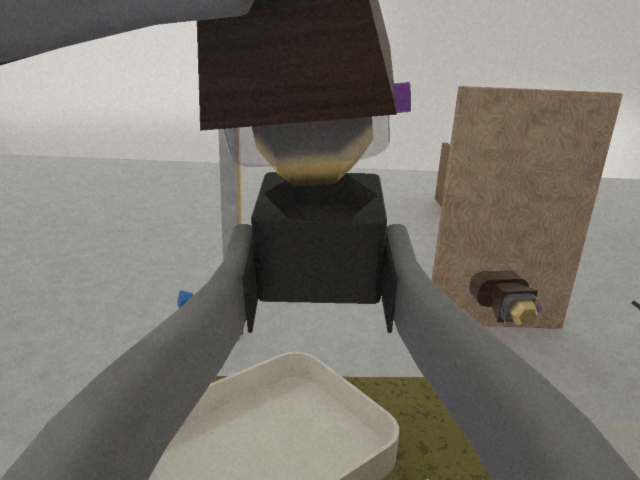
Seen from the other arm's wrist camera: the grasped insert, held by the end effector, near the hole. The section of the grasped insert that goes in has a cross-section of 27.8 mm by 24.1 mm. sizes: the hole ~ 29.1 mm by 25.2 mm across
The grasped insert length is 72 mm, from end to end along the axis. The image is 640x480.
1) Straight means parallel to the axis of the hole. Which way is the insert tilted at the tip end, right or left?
Right

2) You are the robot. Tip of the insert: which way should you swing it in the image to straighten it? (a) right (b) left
b

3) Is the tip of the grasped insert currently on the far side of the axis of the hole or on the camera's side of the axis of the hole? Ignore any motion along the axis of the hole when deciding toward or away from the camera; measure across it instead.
camera's side

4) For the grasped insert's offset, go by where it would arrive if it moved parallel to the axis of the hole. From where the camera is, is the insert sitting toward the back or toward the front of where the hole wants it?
front

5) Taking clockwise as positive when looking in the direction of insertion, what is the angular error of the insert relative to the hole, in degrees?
3°

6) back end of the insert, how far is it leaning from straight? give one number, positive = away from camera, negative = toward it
-8°

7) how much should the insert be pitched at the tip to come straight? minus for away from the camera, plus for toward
+8°
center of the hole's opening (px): (320, 194)
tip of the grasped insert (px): (317, 165)
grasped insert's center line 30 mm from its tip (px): (298, 38)
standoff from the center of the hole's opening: 9 mm
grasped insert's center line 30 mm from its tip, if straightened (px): (316, 32)
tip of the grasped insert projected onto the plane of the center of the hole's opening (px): (317, 198)
